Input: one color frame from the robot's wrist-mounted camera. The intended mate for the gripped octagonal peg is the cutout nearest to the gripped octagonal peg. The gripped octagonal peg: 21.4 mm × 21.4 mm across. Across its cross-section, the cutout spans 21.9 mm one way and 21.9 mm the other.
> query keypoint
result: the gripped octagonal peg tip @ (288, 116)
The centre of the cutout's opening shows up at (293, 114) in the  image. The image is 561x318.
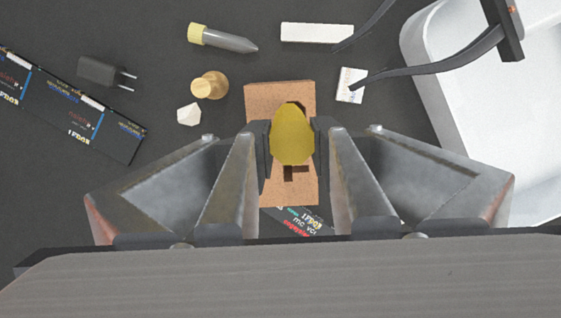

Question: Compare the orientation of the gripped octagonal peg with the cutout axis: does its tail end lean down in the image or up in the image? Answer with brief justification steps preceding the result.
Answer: Tip at (288, 116)
50 mm back along its center line: (289, 124)
If it were straight, that would be at (289, 127)
The difference has a component of 2.5 px up in the image
At about 1.46 px/mm, that's 2.5 / 1.46 = 1.7 mm
Its tail end leans asin(1.7 / 50) = 2° that way, so its tip points down in the image
Answer: up
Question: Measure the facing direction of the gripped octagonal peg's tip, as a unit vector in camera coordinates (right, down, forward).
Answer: [0.01, -0.24, 0.97]
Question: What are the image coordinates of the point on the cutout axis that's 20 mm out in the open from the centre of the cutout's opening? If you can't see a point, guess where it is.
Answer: (293, 117)
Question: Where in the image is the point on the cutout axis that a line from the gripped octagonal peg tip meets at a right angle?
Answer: (293, 115)
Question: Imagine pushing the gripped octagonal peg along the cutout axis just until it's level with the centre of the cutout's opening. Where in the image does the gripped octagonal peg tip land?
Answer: (288, 114)
